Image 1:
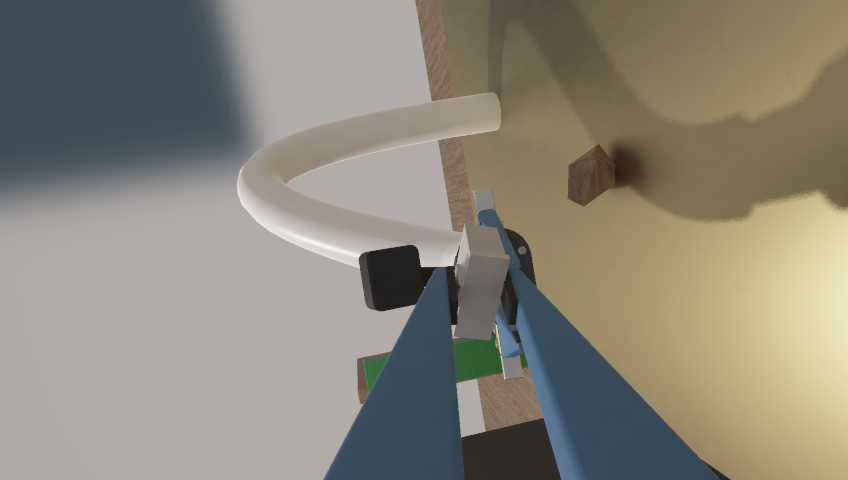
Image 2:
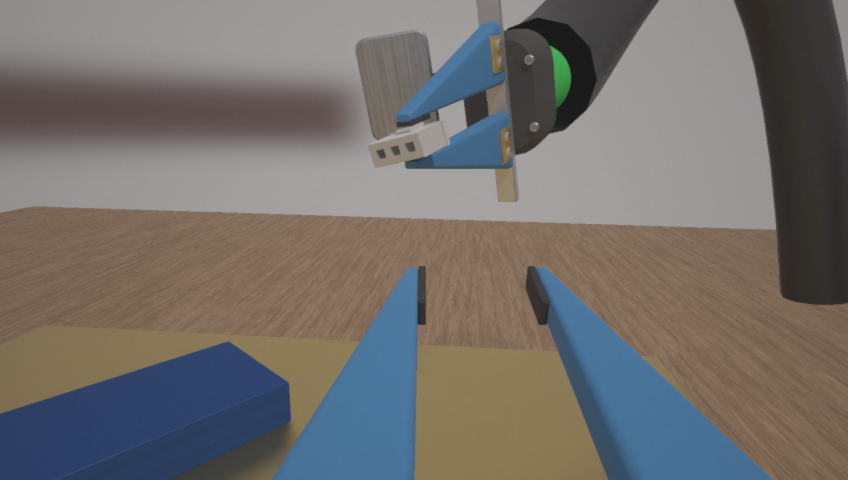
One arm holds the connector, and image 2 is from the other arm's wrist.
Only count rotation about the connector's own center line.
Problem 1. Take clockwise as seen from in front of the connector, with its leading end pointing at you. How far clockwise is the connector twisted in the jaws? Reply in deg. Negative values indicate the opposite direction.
-8
